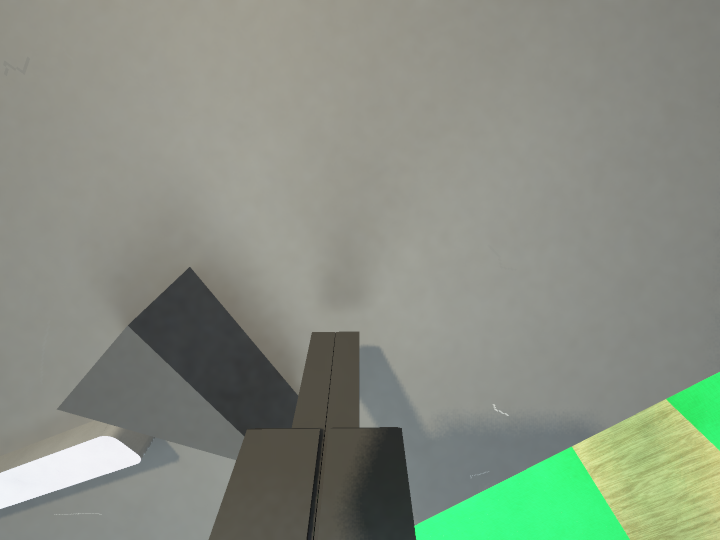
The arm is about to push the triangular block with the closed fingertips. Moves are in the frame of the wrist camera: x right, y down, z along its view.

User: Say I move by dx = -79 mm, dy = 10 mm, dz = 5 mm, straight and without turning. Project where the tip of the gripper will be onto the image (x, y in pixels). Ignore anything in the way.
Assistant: (145, 361)

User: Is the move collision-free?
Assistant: No.
